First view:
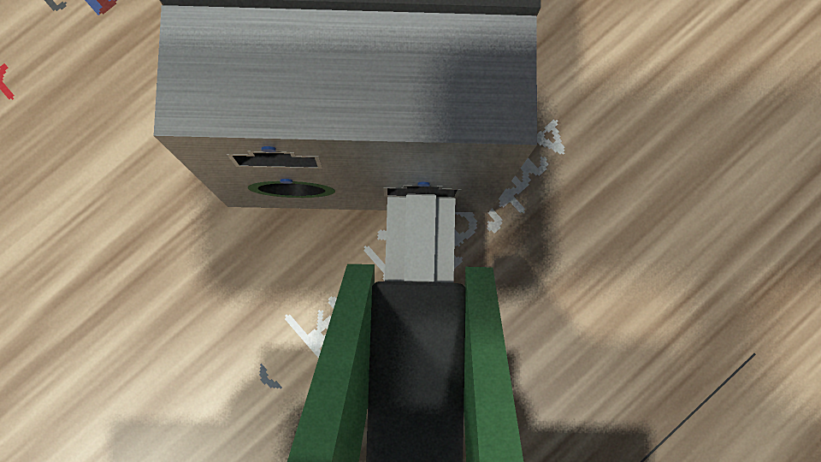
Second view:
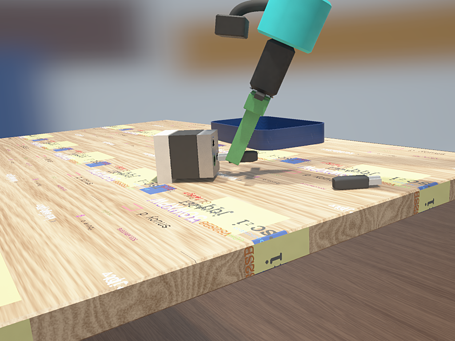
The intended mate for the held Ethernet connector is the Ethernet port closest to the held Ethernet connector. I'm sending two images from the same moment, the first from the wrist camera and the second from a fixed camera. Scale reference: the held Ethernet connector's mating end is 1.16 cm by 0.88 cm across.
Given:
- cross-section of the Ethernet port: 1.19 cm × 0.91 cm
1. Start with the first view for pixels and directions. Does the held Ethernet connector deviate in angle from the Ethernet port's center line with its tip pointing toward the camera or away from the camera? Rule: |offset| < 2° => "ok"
ok
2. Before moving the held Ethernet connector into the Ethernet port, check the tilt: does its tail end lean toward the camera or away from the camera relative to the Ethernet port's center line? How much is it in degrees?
toward, 1.2°
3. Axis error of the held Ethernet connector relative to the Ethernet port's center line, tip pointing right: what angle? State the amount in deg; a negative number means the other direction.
0.6
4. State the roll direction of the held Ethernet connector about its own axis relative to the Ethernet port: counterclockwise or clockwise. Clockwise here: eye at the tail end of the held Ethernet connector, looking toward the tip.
counterclockwise
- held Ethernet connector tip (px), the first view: [421, 200]
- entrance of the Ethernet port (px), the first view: [421, 192]
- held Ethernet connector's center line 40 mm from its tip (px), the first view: [415, 434]
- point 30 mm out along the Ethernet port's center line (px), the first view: [418, 367]
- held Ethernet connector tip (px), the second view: [218, 157]
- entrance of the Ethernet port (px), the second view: [217, 157]
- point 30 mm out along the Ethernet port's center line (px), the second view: [239, 156]
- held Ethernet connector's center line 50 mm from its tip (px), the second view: [254, 156]
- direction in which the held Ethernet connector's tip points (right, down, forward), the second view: [-0.99, 0.04, 0.16]
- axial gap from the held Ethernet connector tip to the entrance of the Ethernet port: 1.2 mm
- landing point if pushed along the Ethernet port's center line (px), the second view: [217, 157]
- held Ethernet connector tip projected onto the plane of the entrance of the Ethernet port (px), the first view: [421, 193]
